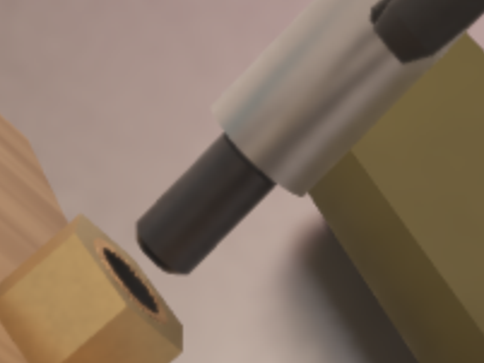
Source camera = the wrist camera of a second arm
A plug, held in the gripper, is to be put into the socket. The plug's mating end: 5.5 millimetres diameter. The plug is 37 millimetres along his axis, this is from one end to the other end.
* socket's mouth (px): (130,280)
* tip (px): (155,255)
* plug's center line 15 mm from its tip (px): (296,111)
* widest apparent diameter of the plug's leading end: 52 px
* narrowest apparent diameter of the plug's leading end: 14 px
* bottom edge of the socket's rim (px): (158,313)
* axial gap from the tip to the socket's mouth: 2.3 mm
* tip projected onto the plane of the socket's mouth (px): (131,275)
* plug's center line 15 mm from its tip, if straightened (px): (309,122)
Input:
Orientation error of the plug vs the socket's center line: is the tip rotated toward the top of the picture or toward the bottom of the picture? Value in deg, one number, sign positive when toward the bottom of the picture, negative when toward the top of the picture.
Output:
+5
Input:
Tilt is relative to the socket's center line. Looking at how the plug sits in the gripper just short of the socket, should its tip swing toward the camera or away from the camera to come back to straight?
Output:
Its tip should swing 6° toward the camera.
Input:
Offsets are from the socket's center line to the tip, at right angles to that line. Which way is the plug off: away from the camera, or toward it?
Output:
away
